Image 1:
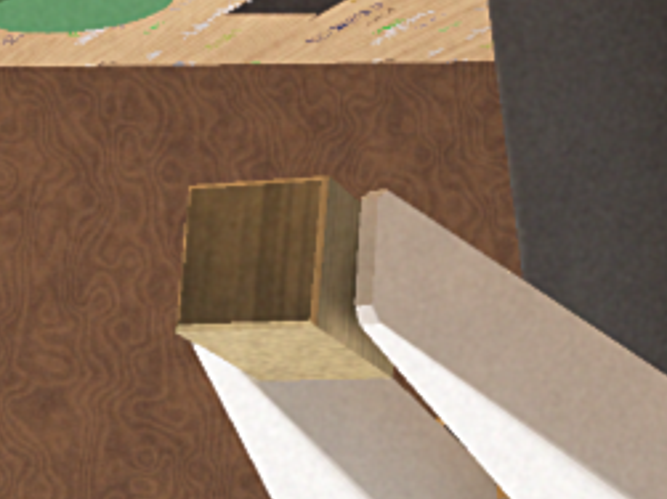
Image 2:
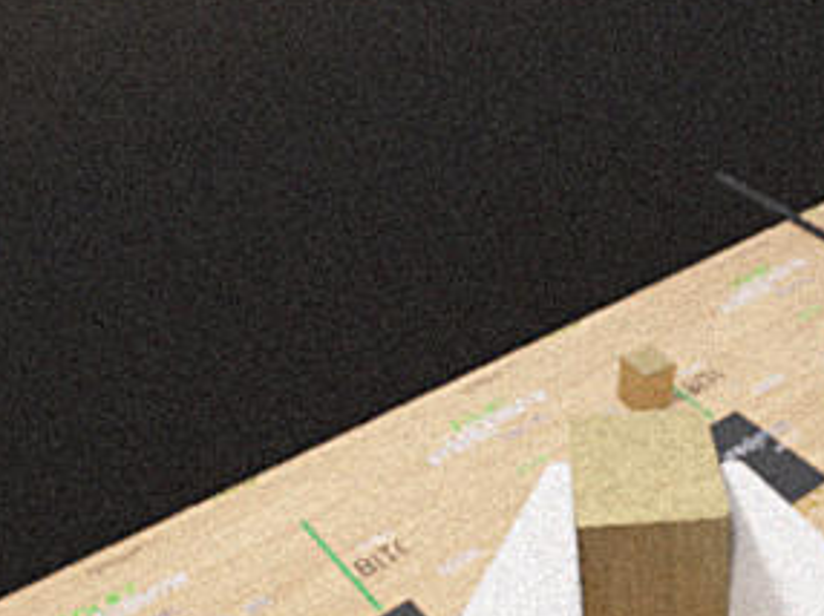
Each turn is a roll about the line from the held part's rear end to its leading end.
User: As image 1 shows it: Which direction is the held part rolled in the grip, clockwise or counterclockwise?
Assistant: Clockwise
